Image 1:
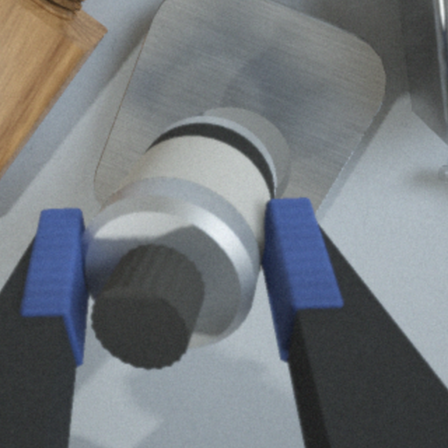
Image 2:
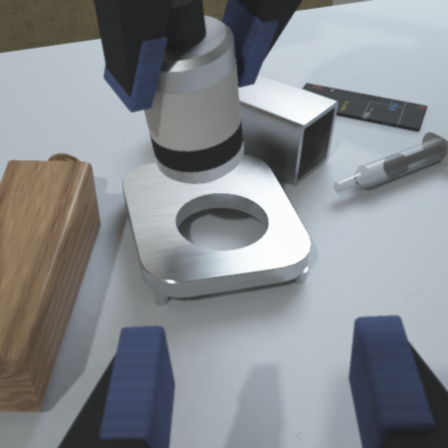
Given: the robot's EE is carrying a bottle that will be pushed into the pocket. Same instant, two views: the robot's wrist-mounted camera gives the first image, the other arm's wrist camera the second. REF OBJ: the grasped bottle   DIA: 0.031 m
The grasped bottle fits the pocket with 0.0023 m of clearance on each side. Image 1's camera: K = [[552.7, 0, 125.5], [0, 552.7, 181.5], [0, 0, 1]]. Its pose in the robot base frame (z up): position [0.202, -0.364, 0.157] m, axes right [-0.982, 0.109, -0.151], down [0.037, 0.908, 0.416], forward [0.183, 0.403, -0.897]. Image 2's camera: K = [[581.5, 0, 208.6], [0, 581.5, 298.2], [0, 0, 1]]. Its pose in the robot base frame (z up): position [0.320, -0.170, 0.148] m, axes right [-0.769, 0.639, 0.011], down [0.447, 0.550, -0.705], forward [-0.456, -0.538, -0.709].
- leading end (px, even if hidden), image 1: [209, 176]
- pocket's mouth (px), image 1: [225, 168]
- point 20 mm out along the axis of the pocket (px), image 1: [226, 200]
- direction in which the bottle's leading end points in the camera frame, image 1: [0.32, -0.41, 0.85]
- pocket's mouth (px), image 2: [222, 220]
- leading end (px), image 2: [200, 158]
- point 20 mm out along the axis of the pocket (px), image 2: [224, 174]
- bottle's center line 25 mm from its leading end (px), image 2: [190, 95]
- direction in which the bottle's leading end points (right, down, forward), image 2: [0.12, 0.62, 0.77]
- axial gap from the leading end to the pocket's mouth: 23.9 mm
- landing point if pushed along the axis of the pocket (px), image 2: [200, 213]
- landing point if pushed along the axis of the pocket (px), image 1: [210, 140]
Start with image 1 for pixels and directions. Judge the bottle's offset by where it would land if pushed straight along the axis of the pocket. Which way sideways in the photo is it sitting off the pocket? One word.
left
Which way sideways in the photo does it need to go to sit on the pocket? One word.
right
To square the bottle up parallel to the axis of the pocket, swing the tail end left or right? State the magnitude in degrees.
10° right
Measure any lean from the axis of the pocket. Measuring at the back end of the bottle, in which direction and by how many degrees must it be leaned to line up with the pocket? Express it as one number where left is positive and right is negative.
-10°
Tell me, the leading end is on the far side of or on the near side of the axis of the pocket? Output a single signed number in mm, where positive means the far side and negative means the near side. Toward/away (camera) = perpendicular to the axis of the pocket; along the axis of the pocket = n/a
-8.3
